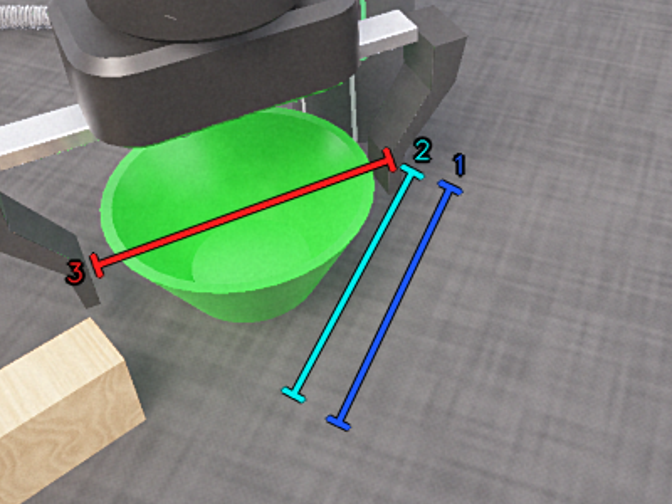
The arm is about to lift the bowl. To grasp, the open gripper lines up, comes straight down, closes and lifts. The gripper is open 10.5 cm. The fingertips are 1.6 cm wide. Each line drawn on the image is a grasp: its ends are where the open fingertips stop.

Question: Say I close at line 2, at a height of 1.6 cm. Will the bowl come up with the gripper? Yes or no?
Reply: No
